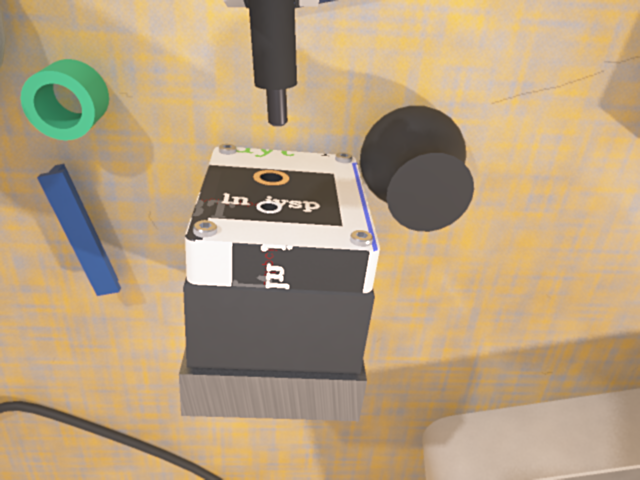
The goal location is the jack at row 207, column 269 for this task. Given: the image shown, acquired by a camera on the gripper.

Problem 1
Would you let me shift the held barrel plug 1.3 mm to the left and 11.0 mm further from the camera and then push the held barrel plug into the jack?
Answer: No. Tilt the held barrel plug's rear end 6° to the right, pivoting on its tip. Then make that move, and push it straight in.
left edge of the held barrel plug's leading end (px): (271, 124)
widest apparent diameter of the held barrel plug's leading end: 14 px
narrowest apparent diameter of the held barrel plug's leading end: 5 px
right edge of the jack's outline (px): (278, 207)
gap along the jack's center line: 31.7 mm
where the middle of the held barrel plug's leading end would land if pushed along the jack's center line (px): (272, 224)
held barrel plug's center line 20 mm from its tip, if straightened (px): (282, 49)
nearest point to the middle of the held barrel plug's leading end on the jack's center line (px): (274, 111)
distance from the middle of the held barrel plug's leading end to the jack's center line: 11.1 mm
